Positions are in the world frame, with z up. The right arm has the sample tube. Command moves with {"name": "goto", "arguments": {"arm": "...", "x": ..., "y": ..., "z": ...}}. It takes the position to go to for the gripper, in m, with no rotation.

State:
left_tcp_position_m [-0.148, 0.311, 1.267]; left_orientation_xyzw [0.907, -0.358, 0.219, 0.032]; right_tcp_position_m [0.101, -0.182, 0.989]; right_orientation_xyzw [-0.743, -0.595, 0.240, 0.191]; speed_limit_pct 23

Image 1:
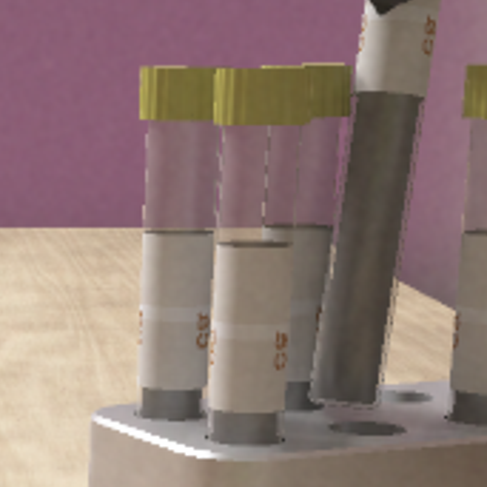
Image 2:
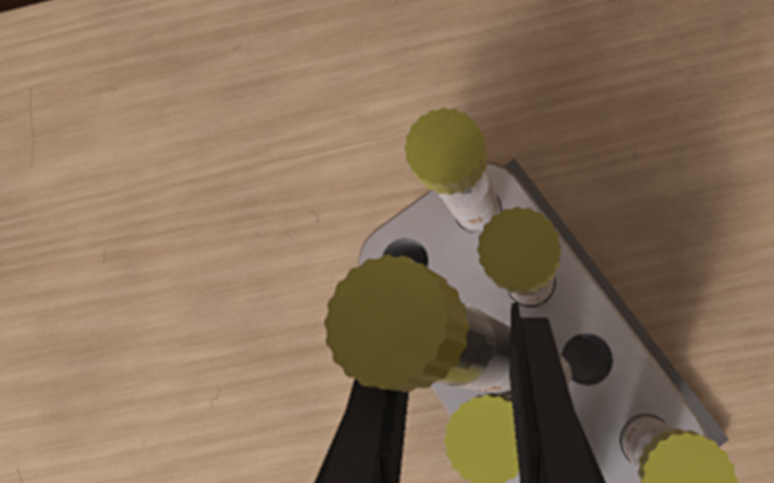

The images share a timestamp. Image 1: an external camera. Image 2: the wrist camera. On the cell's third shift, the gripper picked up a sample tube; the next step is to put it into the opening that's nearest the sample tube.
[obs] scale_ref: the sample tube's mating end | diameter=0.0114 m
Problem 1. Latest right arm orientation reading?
[-0.743, -0.595, 0.240, 0.191]
